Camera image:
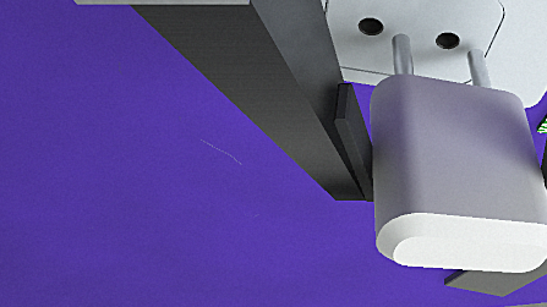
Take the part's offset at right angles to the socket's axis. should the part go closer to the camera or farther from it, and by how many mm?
closer to the camera, 1.4 mm

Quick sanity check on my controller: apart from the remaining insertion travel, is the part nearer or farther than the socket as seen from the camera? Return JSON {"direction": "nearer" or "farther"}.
{"direction": "farther"}

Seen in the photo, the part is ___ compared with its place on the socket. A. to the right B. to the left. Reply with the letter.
A

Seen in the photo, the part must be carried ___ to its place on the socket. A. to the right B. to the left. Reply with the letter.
B

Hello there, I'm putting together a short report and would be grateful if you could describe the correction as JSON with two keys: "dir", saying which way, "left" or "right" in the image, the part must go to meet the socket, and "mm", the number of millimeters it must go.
{"dir": "left", "mm": 6.9}

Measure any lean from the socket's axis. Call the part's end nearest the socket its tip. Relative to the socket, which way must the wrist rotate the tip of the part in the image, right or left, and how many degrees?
Right, 5 degrees

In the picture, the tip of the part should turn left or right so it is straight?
right

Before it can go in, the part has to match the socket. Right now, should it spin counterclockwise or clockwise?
counterclockwise

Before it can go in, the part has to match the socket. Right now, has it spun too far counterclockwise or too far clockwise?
clockwise

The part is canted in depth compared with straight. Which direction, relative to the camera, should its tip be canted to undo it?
Toward the camera

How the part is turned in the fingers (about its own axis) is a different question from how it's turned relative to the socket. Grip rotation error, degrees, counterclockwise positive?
-20°

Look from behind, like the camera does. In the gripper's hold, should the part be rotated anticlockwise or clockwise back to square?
It should be rotated anticlockwise by 20 degrees.

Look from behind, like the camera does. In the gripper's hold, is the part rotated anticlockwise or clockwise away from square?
It's rotated clockwise by 20 degrees.
